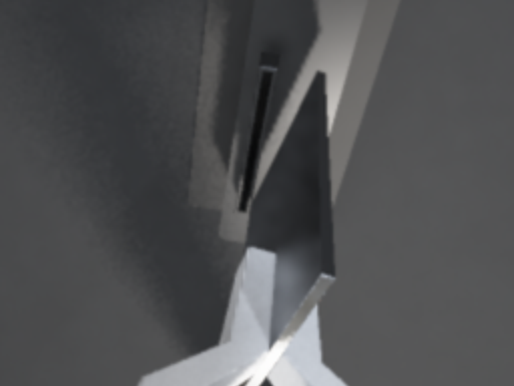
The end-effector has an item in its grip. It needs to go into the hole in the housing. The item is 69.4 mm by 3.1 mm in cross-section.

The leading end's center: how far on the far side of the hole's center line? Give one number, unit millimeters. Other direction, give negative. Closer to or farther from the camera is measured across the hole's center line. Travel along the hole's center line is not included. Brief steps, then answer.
Leading end at (284, 144), hole at (253, 148)
Gap along the axis ≈ 1.1 mm
Pushed straight in, it lands at (284, 142)
Its miss has a component of 9.3 px towards the camera
Scale that way ≈ 2.05 px/mm
Offset = 9.3 / 2.05 = 4.5 mm
Answer: -4.5
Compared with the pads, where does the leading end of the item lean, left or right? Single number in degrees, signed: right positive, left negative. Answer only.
0
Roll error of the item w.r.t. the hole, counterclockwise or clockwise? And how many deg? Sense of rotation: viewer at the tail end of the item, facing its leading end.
11° clockwise
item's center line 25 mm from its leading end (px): (281, 193)
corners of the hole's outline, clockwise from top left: (262, 70), (273, 72), (246, 212), (237, 211)
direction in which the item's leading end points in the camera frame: [0.00, -0.53, 0.85]
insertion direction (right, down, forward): [0.00, -0.53, 0.85]
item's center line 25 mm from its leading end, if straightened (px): (281, 193)
